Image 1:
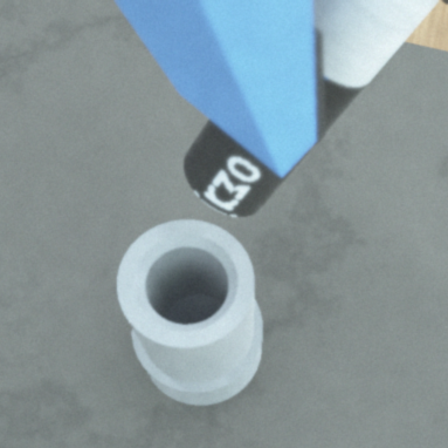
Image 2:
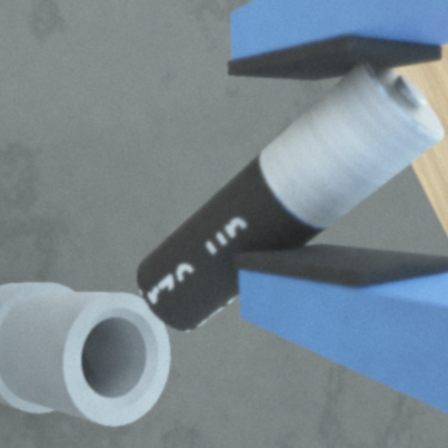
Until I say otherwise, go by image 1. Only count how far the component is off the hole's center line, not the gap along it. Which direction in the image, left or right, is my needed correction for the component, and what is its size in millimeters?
Left, 8.7 mm

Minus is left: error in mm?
8.7 mm

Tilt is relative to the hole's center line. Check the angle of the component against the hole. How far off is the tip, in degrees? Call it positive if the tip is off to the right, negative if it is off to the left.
-30°

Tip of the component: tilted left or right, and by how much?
Left by 30°

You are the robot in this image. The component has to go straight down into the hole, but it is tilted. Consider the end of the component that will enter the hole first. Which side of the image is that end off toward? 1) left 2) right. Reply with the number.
1

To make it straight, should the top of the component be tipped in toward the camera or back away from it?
It should be tipped 10 degrees in toward the camera.

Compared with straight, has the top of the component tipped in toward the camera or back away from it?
It has tipped 10 degrees back away from the camera.

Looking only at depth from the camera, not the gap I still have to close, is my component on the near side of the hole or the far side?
It's on the far side.

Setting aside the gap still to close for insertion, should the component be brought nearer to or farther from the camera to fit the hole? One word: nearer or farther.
nearer

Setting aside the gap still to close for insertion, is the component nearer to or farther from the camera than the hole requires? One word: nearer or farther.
farther
